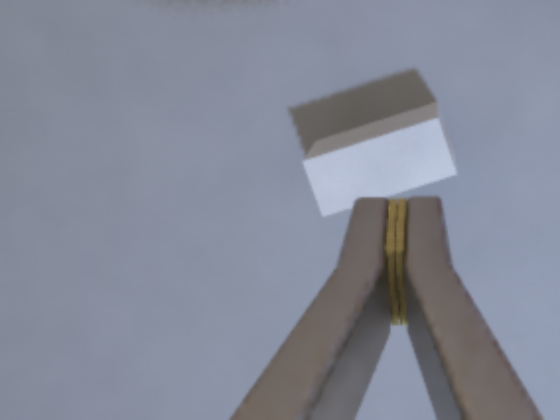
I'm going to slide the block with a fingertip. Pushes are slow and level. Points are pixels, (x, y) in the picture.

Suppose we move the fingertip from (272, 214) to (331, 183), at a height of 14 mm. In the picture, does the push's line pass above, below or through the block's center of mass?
Through it

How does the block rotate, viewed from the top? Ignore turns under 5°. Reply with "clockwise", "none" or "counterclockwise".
none
